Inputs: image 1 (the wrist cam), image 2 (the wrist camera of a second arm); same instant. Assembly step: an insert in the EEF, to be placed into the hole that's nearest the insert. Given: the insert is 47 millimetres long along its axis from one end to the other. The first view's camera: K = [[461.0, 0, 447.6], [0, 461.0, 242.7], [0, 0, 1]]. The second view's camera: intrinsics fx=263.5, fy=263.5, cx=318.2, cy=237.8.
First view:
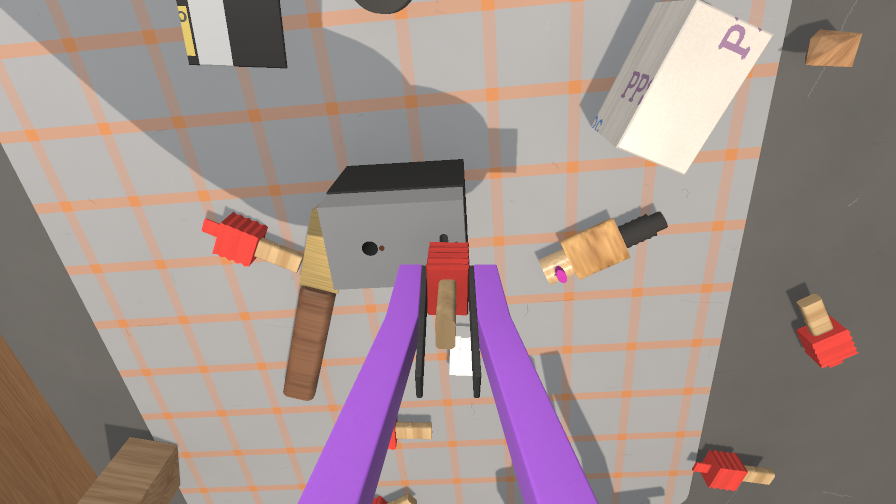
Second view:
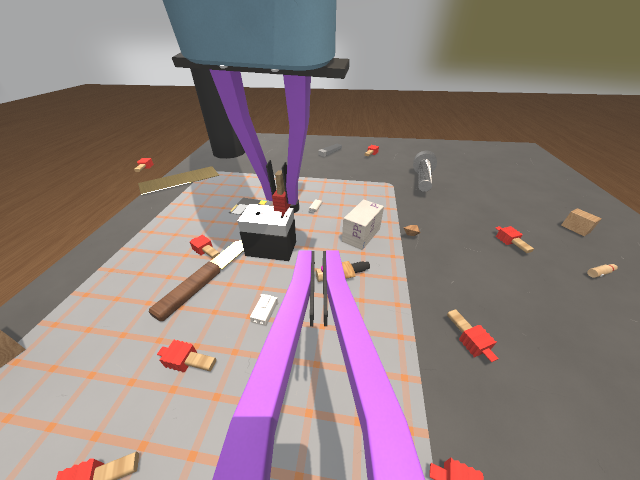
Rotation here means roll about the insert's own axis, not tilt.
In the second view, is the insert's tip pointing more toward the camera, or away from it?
Away
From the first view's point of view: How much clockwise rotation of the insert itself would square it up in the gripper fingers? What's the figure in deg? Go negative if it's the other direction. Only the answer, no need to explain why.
0
